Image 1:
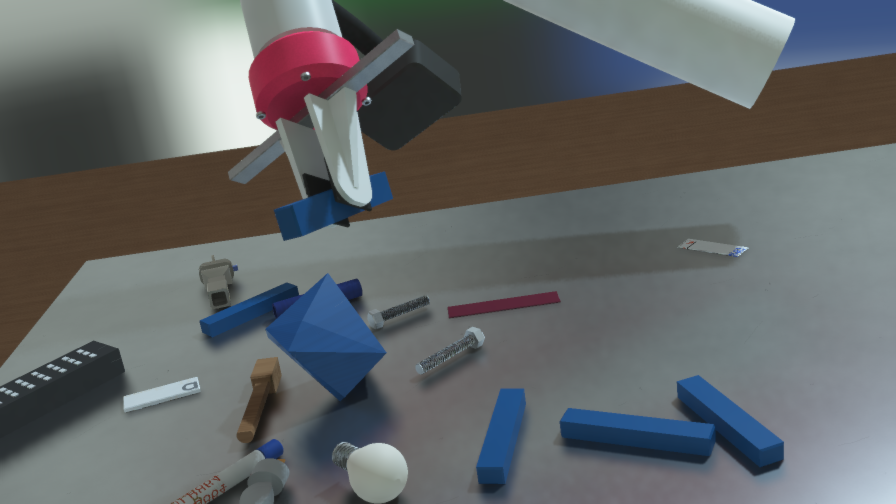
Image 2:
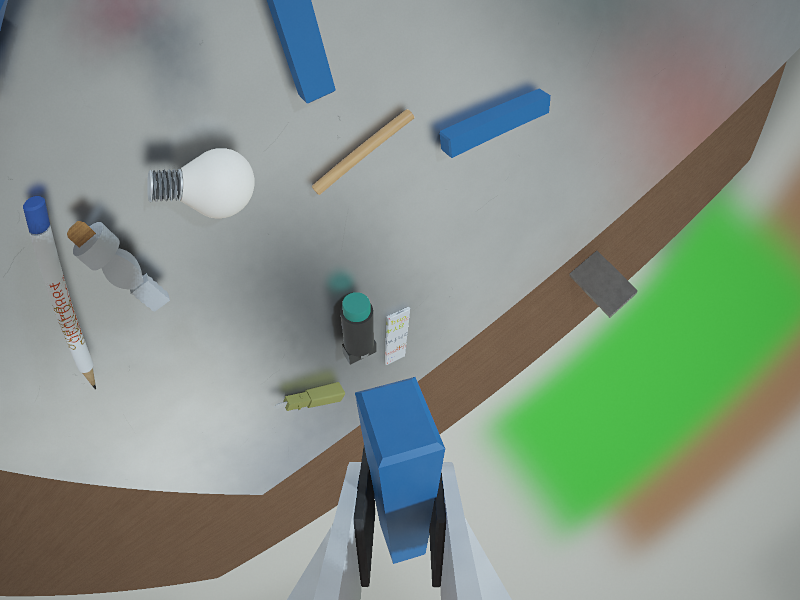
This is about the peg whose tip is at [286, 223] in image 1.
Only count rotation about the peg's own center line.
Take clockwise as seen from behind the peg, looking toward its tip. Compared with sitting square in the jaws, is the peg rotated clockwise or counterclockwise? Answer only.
counterclockwise
